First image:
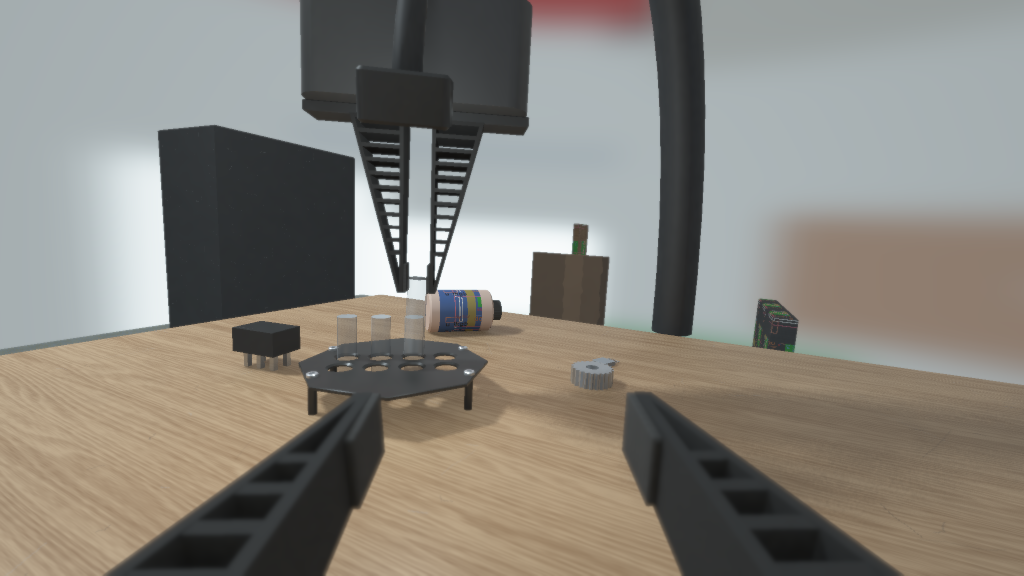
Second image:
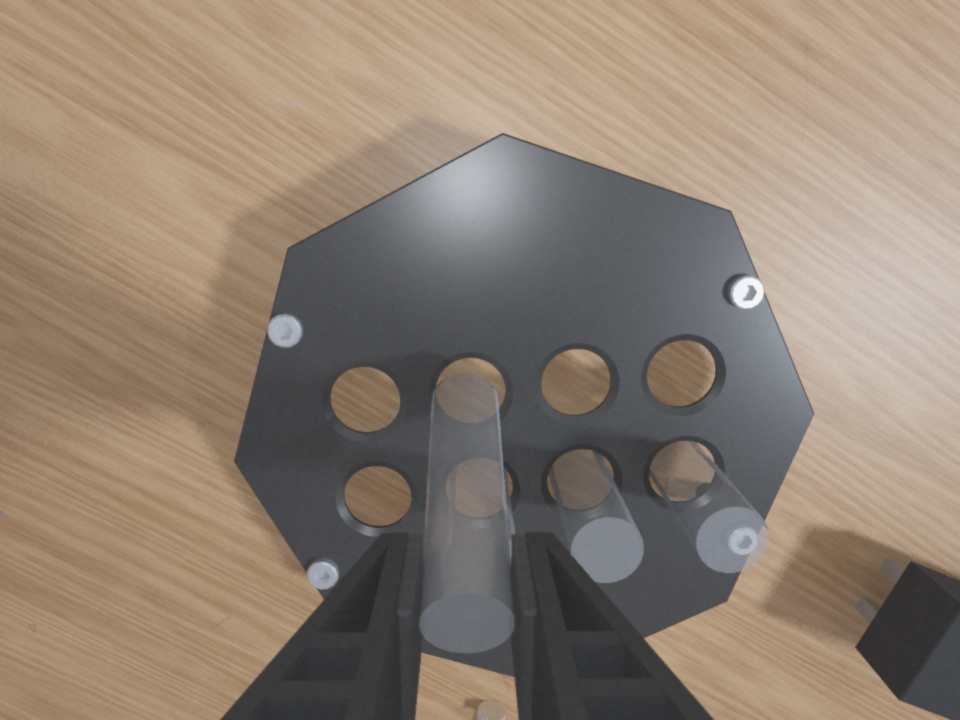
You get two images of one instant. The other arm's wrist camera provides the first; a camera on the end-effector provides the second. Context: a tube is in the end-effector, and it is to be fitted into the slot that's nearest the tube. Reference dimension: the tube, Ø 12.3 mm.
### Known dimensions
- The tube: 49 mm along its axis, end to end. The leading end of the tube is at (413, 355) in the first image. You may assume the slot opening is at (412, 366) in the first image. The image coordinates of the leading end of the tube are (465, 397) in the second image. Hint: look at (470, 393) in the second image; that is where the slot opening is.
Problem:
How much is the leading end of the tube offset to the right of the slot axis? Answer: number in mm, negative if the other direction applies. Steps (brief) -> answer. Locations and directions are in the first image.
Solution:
Tip at (413, 355), slot at (412, 366)
Gap along the axis ≈ 7.4 mm
Pushed straight in, it lands at (413, 367)
Its miss has a component of 1.5 px to the right
Scale that way ≈ 1.65 px/mm
Offset = 1.5 / 1.65 = 0.9 mm
Answer: 0.9
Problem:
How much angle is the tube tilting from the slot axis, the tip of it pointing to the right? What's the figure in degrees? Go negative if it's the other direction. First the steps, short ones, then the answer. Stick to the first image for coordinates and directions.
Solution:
Tip at (413, 355)
30 mm back along its center line: (416, 307)
If it were straight, that would be at (414, 307)
The difference has a component of 1.5 px to the right
At about 1.65 px/mm, that's 1.5 / 1.65 = 0.9 mm
Its rear end leans asin(0.9 / 30) = 2° that way, so its tip points to the left
Answer: -2
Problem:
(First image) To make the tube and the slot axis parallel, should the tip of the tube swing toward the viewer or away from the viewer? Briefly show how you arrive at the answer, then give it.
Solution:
If it were straight, the tube would be seen about 73° from end-on
It's seen about 92° from end-on
Its rear end leans 92 - 73 = 19° away from the viewer, so its tip points toward the viewer
Answer: Away
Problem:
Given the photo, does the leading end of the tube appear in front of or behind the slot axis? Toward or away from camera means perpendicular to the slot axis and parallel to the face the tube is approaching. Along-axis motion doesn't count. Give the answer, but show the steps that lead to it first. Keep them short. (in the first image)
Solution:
The first image: tip at (413, 355), slot at (412, 366)
The second image: tip at (465, 397), slot at (470, 393)
Let g be the gap along the axis, d the offset away from the first image's camera, and s the offset to the right in the first image
s ≈ 0.9 mm
In the first image it looks 6.5 mm out along the axis: 0.95 g + 0.32 d = 6.5
In the second image it looks 0.7 mm out along the axis: 0.3 g + 0.95 d + 0.1 s = 0.7
Solving: g = 7.4 mm, d = -1.7 mm
Answer: In front
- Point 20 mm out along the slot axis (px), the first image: (412, 335)
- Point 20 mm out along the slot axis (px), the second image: (471, 428)
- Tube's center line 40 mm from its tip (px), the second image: (466, 568)
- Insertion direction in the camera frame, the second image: [-0.02, -0.25, 0.97]
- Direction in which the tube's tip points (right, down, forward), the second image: [-0.02, -0.55, 0.83]
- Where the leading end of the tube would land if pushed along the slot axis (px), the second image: (465, 386)
